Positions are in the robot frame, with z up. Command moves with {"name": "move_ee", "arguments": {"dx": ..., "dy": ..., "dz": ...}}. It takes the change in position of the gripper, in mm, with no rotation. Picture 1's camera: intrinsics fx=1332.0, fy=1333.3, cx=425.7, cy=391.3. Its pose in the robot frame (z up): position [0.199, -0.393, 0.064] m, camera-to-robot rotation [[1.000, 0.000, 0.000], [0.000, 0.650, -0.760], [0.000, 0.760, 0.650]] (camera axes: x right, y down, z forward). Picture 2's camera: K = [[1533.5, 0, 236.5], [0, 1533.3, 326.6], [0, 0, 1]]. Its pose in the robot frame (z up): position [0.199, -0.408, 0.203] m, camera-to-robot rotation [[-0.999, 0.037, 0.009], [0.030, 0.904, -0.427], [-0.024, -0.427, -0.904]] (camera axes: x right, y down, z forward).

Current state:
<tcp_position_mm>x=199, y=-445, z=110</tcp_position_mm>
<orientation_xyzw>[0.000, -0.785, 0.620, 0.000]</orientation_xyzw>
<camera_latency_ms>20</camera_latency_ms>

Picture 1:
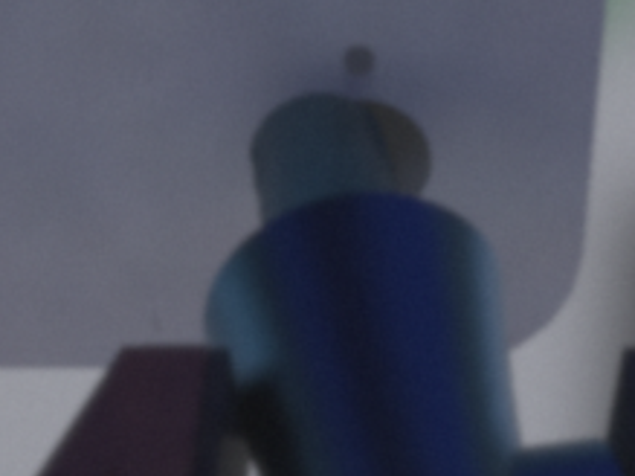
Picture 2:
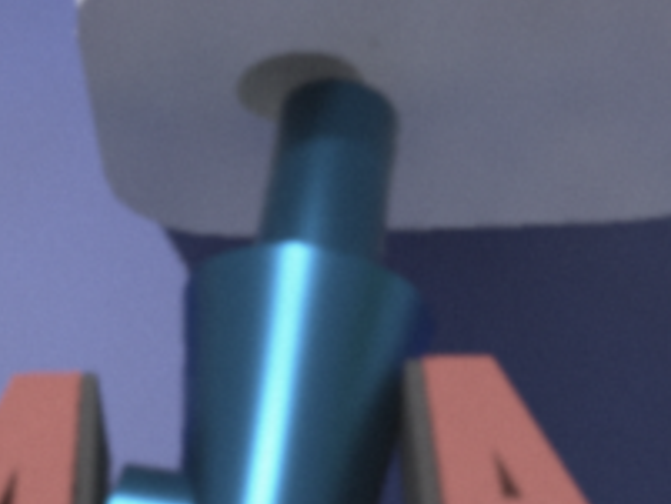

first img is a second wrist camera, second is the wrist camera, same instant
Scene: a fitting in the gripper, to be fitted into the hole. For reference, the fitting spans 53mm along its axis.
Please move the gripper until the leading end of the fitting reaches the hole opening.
{"name": "move_ee", "arguments": {"dx": 3, "dy": -1, "dz": 2}}
